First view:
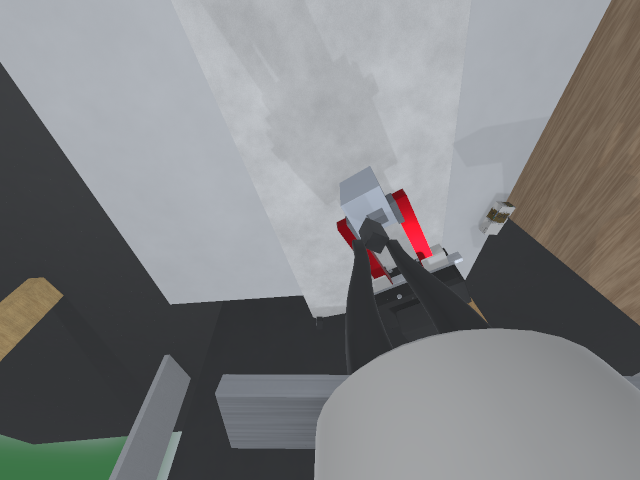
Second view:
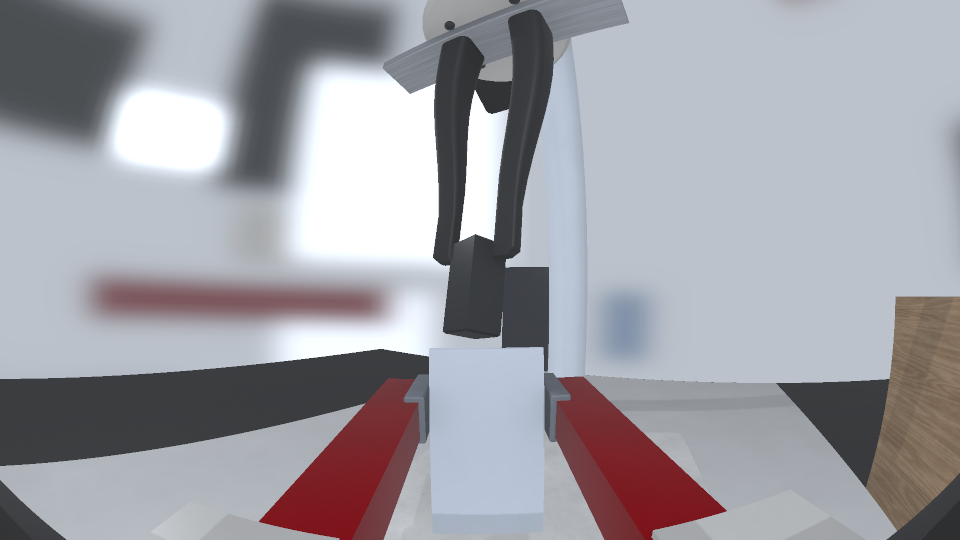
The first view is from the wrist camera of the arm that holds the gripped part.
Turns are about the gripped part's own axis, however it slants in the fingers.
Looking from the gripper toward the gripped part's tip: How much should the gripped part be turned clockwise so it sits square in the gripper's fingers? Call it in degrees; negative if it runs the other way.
-23

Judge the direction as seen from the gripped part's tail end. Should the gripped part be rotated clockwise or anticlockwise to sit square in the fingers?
anticlockwise

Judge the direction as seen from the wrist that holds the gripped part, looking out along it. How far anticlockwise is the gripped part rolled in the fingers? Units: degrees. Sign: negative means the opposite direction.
-23

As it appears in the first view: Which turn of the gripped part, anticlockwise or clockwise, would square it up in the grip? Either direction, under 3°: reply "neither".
anticlockwise
